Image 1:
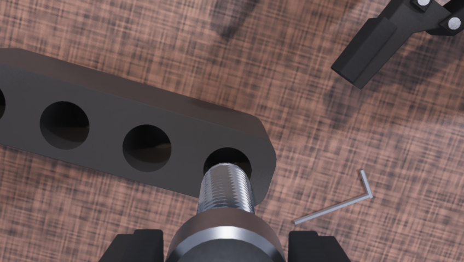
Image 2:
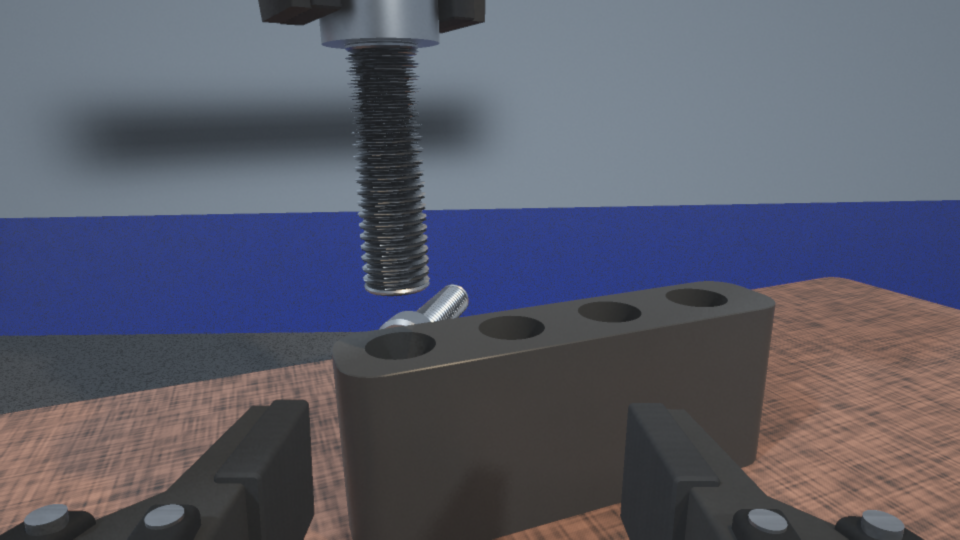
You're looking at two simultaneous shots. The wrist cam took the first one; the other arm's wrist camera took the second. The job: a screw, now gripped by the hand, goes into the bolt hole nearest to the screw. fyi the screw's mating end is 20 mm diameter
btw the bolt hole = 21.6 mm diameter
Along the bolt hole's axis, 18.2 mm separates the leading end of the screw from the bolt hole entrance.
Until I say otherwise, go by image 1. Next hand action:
Shift the screw 1 mm to the right and 1 mm toward the viewer. Then slide it straight in.
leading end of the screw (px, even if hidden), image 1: (225, 185)
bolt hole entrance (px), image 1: (227, 170)
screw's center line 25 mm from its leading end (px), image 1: (225, 206)
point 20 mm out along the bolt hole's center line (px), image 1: (227, 184)
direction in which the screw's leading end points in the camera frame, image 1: [-0.01, -0.19, 0.98]
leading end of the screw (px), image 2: (397, 286)
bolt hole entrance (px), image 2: (400, 345)
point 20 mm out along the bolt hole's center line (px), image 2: (396, 282)
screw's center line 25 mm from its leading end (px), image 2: (391, 203)
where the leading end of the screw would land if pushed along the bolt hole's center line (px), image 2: (400, 343)
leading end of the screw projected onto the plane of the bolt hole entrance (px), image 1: (225, 173)
